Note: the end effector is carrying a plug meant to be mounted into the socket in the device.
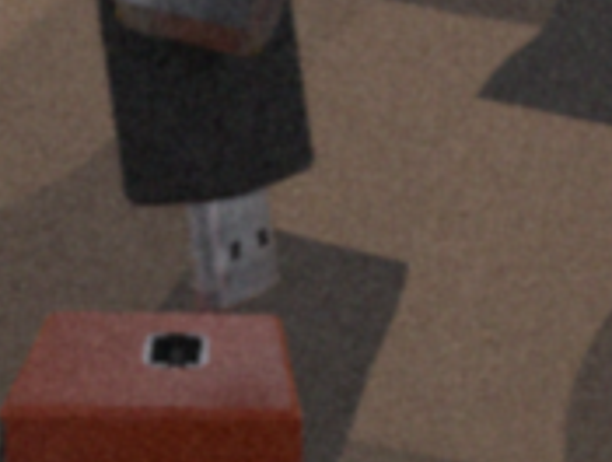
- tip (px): x=239, y=297
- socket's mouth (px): x=176, y=349
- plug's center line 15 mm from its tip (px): x=205, y=58
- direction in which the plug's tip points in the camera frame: [0.14, 0.99, -0.01]
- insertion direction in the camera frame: [-0.01, 1.00, -0.02]
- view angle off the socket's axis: 77°
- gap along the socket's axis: 3.3 mm
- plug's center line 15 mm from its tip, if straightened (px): x=240, y=55
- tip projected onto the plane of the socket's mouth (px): x=239, y=350

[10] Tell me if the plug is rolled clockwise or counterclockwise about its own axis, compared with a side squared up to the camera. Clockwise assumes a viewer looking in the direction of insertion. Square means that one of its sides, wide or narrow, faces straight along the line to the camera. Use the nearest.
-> clockwise

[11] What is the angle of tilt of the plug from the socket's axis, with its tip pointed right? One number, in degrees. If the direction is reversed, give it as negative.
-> 9

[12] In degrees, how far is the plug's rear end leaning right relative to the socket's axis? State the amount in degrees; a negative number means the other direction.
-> -9

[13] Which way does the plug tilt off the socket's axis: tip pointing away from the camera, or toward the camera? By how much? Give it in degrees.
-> 0°

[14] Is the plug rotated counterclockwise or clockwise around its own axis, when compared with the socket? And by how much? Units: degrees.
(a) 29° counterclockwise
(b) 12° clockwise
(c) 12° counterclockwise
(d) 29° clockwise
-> d
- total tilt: 9°
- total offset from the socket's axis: 3.9 mm
